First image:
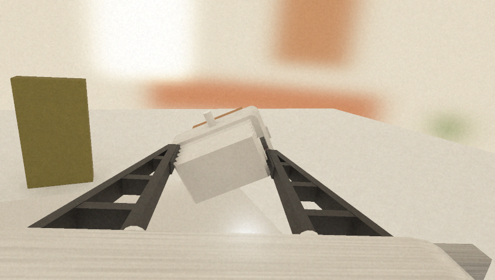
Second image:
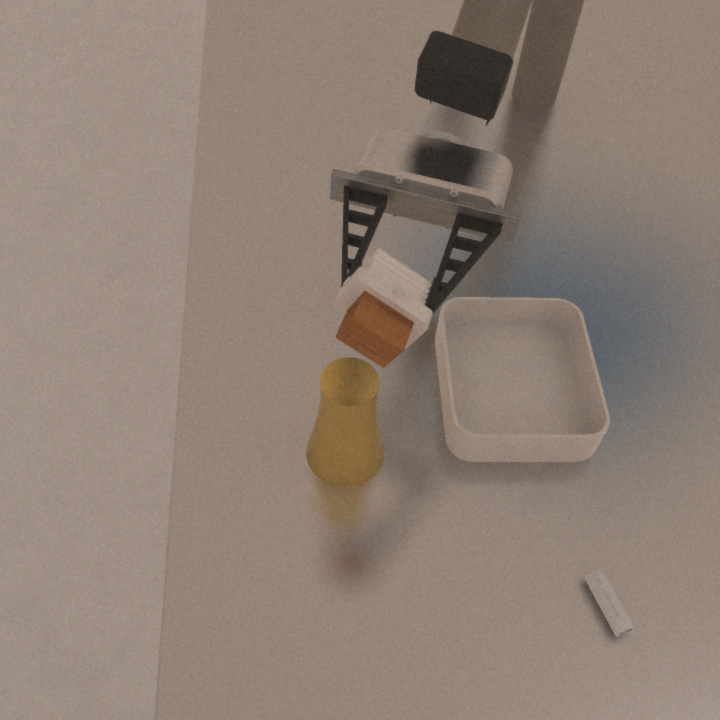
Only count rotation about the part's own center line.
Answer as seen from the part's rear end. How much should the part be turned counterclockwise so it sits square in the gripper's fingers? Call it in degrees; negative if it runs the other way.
-26
